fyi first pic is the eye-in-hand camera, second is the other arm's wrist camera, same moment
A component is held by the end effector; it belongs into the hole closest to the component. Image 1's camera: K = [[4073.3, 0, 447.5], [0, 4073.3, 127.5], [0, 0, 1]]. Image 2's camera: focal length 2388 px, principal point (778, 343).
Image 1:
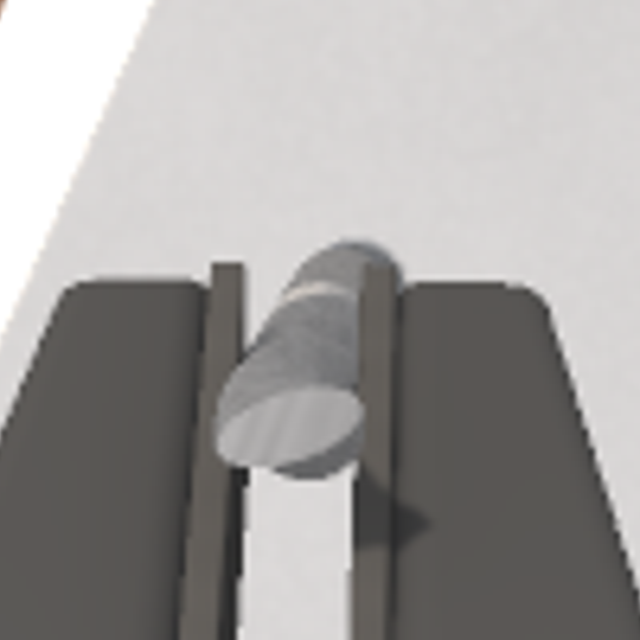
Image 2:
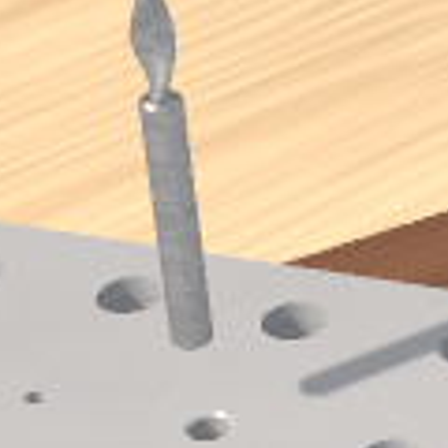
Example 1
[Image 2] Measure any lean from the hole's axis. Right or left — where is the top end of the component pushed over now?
It is pushed over to the right.
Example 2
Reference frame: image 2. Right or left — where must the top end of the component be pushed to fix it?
It must be pushed to the left.
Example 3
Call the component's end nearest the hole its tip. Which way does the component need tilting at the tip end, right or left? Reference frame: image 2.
Right
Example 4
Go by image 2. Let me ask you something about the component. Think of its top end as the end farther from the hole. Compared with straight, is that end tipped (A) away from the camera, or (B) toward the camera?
A
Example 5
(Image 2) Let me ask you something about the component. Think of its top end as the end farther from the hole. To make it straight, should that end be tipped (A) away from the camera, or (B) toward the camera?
B
